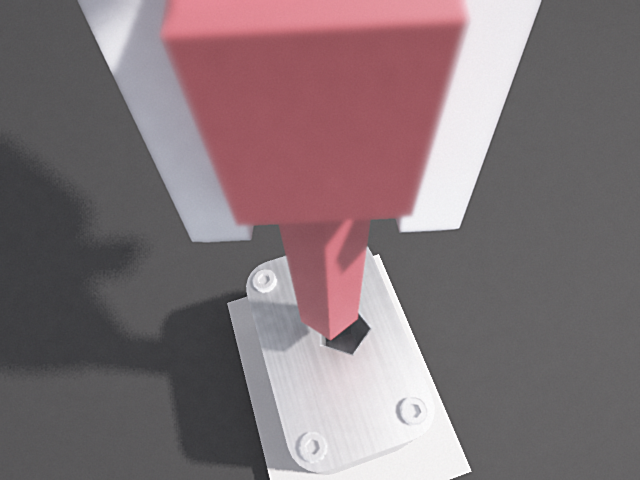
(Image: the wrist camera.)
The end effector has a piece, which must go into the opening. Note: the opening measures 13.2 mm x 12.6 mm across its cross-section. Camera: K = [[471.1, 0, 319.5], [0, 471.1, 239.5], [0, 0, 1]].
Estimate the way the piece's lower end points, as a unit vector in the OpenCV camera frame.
[0.03, 0.45, 0.89]

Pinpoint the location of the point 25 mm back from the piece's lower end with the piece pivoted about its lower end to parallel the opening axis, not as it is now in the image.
[323, 266]

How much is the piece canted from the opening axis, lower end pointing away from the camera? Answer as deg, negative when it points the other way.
1

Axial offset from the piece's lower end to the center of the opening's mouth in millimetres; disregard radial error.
15.1 mm

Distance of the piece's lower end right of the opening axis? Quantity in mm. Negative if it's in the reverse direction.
-3.1

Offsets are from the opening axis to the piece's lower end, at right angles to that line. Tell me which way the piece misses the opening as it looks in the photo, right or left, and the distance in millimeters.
Left, 3.1 millimeters

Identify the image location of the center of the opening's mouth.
[343, 328]

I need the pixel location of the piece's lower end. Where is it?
[328, 311]

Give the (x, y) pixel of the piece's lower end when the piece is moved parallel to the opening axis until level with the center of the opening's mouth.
[331, 331]

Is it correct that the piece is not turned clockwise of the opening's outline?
No

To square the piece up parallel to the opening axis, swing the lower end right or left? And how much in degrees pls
1° right
